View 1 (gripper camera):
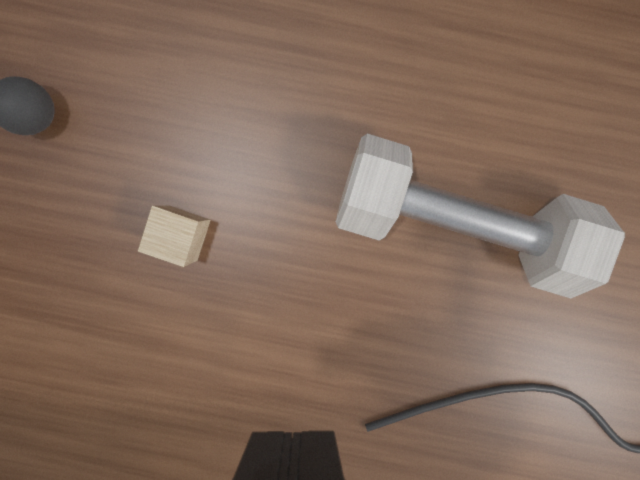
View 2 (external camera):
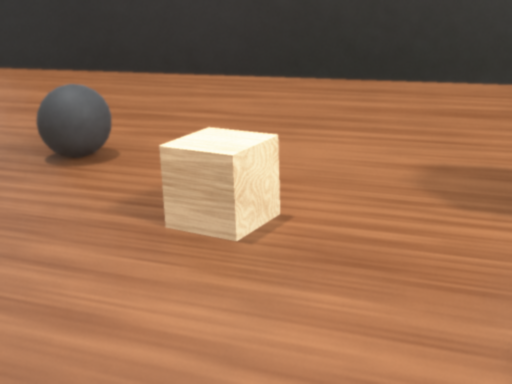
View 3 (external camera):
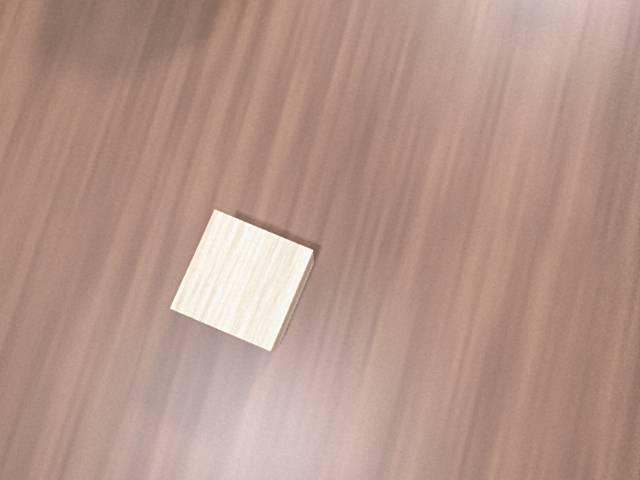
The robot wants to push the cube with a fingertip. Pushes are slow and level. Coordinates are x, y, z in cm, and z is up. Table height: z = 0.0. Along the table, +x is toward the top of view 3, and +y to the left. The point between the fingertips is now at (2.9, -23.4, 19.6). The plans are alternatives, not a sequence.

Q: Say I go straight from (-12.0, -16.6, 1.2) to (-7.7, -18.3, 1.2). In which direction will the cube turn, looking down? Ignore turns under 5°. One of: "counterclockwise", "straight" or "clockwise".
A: counterclockwise

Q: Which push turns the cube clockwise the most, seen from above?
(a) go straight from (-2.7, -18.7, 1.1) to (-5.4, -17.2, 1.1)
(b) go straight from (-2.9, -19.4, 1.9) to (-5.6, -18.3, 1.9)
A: (b)

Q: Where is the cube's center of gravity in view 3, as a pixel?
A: (247, 283)
